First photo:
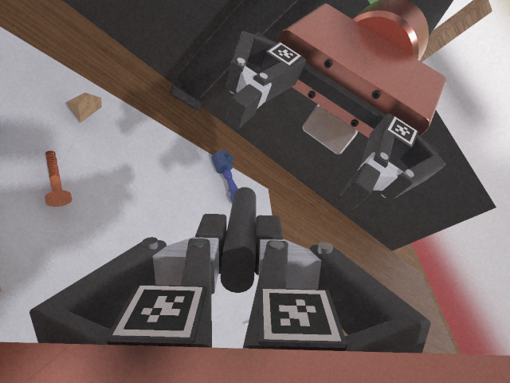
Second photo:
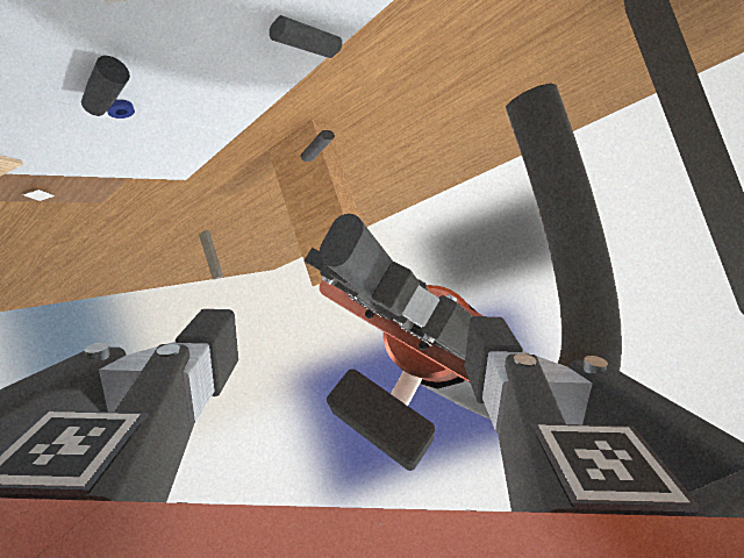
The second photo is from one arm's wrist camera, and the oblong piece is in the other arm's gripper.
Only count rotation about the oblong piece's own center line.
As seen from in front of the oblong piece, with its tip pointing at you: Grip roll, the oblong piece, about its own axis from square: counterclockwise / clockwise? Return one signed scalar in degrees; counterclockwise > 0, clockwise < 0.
3

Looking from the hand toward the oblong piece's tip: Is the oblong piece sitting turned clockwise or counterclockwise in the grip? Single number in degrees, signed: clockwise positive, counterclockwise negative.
3

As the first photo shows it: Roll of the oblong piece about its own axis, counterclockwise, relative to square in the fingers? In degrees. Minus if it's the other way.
-3
